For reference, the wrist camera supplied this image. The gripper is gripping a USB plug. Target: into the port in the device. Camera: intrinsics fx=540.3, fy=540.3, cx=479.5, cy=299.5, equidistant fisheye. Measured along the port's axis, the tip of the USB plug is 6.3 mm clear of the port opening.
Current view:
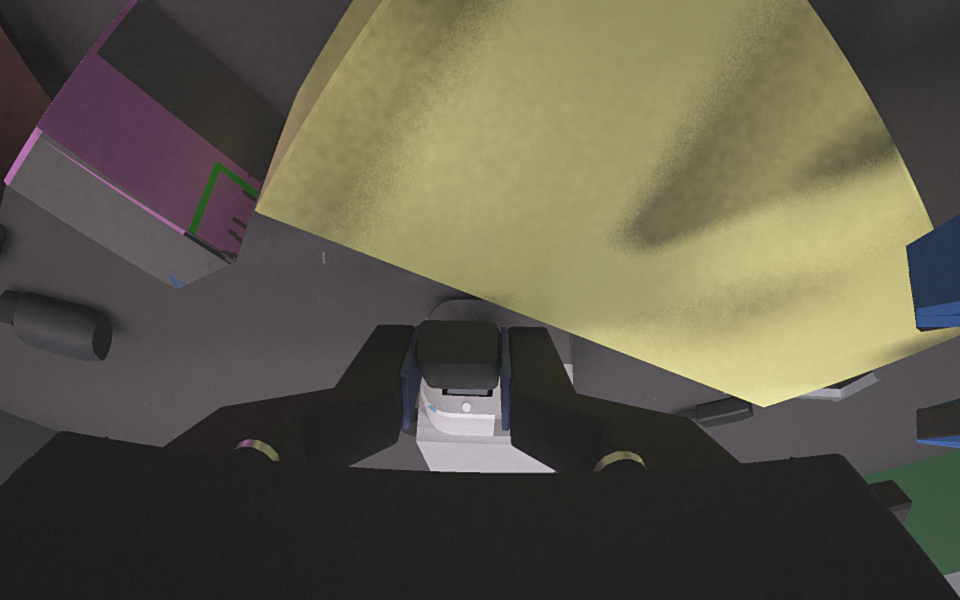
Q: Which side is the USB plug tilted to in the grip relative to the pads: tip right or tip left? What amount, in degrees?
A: Right, 0.1°
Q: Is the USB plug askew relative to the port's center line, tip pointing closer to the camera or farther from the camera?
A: Farther
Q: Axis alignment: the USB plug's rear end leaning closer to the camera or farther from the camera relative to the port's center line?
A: Closer
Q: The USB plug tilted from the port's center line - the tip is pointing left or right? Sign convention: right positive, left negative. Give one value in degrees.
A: 1.1
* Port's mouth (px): (467, 386)
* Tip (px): (464, 379)
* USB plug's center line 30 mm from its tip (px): (459, 349)
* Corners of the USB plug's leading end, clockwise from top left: (439, 369), (491, 370), (490, 389), (438, 389)
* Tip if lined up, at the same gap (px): (466, 377)
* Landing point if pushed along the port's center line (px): (465, 388)
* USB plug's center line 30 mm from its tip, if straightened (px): (460, 322)
